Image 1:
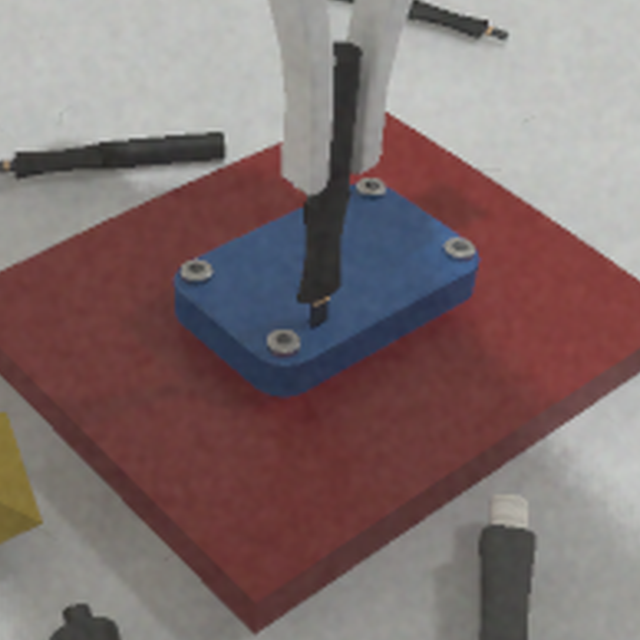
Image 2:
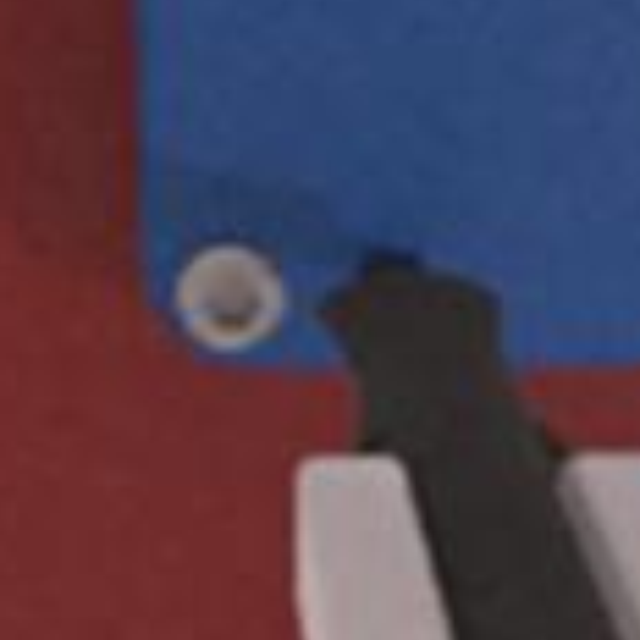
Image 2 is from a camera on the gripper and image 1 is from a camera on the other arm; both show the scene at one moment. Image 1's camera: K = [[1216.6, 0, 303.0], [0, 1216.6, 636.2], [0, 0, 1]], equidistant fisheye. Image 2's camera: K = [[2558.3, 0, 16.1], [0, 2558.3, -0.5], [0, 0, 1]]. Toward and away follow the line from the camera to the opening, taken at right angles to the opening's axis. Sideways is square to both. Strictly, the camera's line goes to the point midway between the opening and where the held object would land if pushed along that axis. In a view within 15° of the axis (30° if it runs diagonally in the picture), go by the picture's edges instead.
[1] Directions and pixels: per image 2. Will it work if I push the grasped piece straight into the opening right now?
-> Yes. It's lined up and straight, so slide it straight in.
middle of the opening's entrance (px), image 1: [317, 322]
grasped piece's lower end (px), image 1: [317, 321]
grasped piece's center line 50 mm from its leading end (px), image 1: [334, 112]
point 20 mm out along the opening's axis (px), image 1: [323, 245]
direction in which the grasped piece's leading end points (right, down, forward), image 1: [-0.05, 0.54, 0.84]
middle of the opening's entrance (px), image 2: [392, 267]
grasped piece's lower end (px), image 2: [393, 266]
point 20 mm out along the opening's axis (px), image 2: [434, 384]
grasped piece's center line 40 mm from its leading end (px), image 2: [489, 541]
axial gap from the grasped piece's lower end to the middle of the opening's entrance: 0.2 mm
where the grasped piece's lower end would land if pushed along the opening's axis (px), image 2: [393, 265]
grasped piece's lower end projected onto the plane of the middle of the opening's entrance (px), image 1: [317, 321]

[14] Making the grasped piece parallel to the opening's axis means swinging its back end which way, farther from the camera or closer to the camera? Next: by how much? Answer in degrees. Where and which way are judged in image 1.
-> farther, 0.2°
